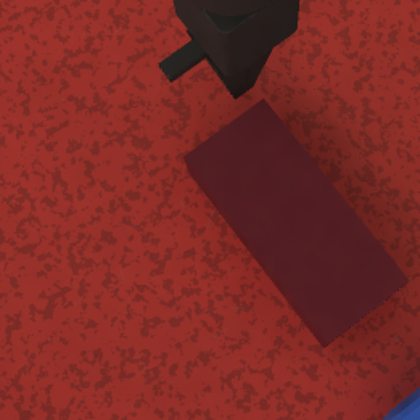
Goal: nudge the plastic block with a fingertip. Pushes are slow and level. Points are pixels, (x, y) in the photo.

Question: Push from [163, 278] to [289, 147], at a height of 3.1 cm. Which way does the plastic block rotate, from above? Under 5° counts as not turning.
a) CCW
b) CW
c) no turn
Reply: b
